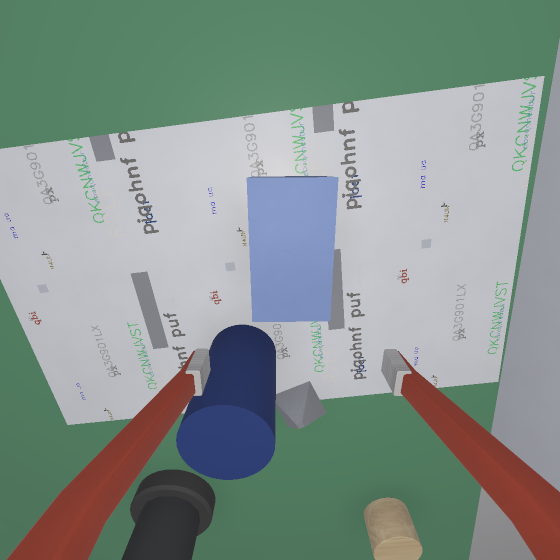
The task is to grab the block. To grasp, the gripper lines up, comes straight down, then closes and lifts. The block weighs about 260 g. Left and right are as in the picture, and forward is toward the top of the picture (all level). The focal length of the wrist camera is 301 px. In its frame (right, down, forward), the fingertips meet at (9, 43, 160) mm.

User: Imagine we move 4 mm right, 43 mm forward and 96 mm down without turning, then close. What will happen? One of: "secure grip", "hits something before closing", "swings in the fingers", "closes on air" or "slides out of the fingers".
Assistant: secure grip
